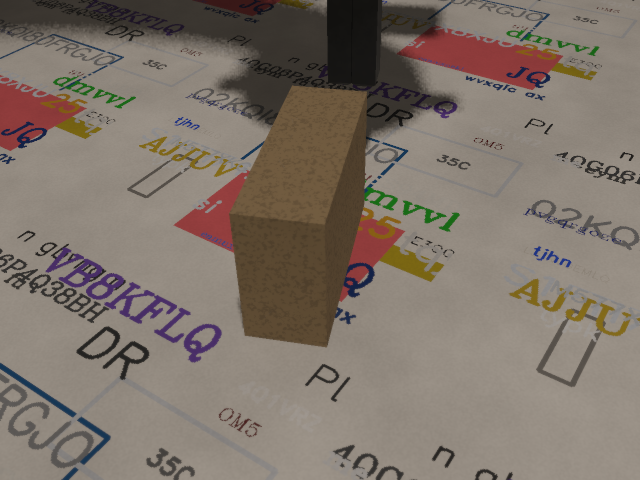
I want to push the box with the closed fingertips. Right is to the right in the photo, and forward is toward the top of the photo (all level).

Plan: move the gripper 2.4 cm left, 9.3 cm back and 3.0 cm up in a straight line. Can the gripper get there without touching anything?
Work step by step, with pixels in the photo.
Path of the gripper's tip: (354, 79) to (271, 150)
Height above the table: 3.4 cm to 6.4 cm
After 2.7 cm, a finger hits the box at (334, 89).
Answer: No.
